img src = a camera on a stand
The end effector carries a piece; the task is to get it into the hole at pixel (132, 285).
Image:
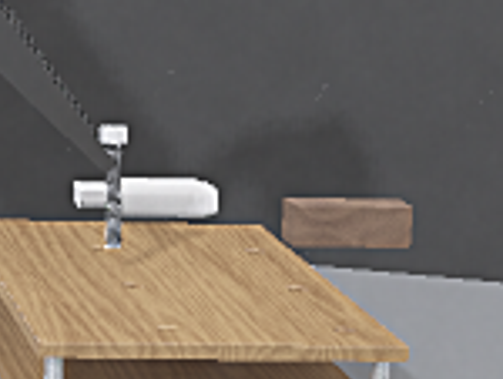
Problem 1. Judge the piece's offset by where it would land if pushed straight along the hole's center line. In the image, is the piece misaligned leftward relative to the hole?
Yes
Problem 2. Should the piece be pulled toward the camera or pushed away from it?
pulled
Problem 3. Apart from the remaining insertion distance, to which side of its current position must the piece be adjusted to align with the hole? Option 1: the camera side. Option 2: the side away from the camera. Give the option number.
1
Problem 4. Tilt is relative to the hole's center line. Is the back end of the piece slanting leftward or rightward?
It slants leftward.
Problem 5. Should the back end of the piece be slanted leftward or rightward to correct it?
It should be slanted rightward.
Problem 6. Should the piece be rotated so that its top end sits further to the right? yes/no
yes
